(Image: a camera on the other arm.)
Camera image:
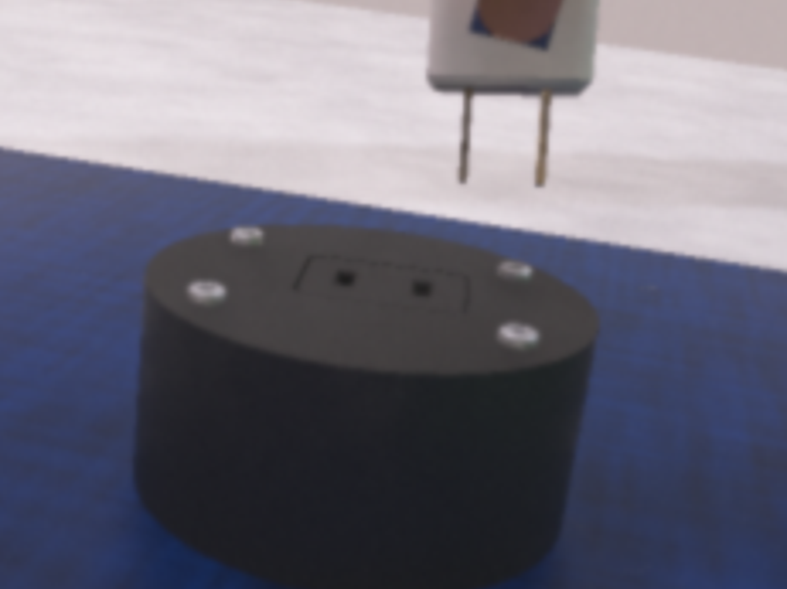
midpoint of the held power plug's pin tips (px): (500, 185)
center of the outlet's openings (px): (383, 283)
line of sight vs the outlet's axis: 73°
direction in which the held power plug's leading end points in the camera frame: [-0.05, 1.00, 0.08]
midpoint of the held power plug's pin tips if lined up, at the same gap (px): (395, 189)
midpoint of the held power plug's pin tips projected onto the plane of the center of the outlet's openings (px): (487, 275)

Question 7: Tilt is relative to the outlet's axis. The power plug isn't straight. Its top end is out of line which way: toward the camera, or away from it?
away

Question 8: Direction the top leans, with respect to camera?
Away from the camera.

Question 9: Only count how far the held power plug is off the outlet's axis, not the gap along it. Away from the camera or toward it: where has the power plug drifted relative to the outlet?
Away from it

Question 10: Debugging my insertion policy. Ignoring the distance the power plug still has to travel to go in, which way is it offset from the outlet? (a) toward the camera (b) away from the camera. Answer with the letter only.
b

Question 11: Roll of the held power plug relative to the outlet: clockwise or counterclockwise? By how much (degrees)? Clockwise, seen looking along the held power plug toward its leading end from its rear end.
0°
